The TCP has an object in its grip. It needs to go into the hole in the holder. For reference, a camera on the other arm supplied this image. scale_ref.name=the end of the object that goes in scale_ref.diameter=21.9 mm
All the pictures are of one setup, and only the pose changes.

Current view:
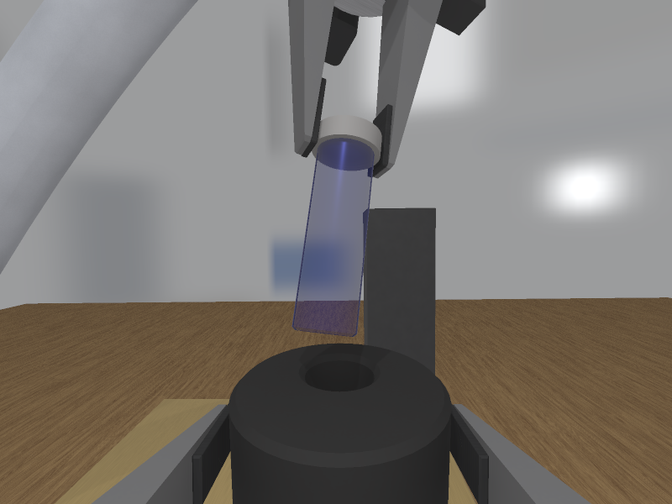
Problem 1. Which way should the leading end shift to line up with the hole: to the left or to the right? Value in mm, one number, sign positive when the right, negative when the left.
+5.1
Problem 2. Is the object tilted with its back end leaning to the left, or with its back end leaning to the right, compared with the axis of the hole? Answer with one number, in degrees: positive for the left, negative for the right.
-7
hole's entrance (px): (339, 370)

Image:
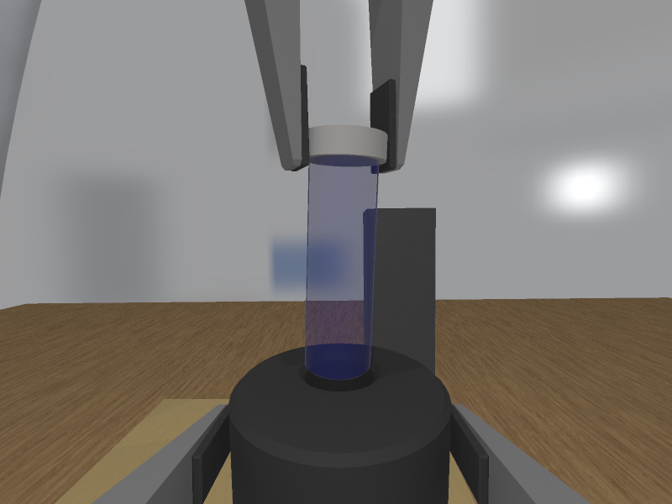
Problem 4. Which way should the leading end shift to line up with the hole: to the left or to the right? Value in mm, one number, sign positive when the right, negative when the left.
+0.7
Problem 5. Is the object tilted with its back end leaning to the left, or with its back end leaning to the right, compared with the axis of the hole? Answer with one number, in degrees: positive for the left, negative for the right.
-2
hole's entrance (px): (339, 370)

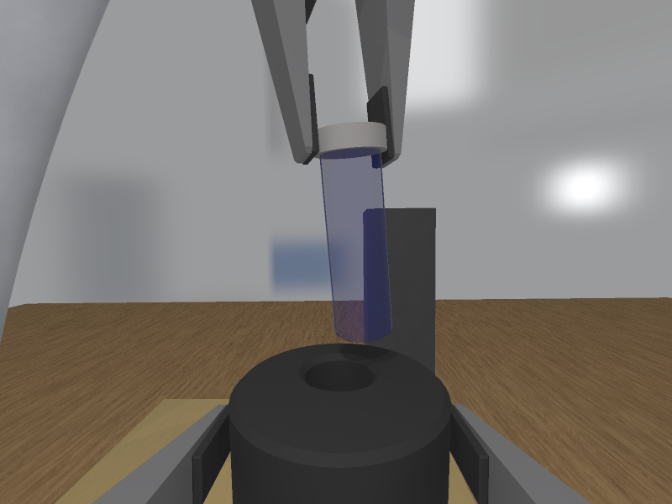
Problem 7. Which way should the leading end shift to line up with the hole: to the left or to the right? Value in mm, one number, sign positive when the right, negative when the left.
-8.8
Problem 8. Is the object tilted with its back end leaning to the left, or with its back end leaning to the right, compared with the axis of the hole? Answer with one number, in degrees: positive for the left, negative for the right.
+4
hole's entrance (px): (339, 370)

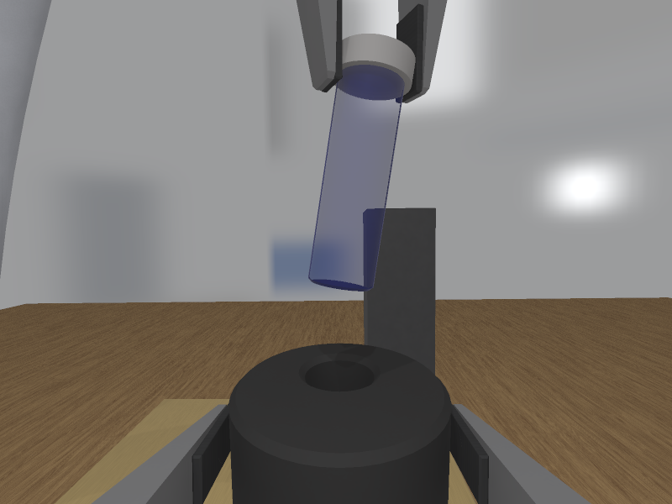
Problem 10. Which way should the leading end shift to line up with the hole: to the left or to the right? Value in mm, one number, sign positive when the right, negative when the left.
-0.3
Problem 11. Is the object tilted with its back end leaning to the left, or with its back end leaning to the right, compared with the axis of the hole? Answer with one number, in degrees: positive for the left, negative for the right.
-9
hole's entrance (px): (339, 370)

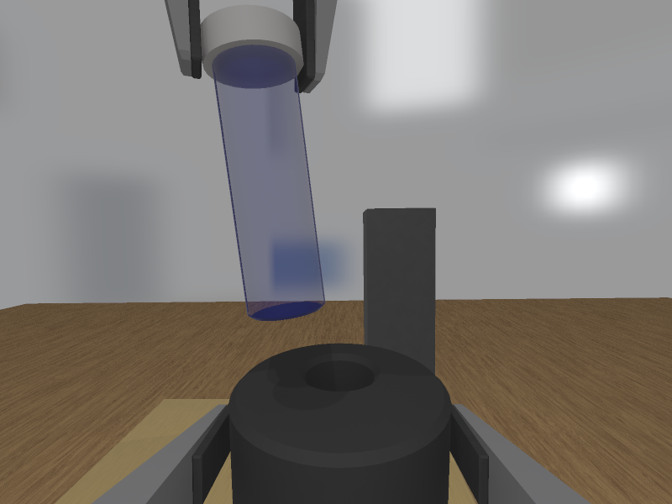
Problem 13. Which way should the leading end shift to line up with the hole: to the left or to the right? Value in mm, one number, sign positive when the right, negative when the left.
+15.9
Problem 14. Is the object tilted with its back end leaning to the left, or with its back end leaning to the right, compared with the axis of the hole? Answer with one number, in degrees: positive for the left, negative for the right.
+6
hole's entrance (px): (339, 370)
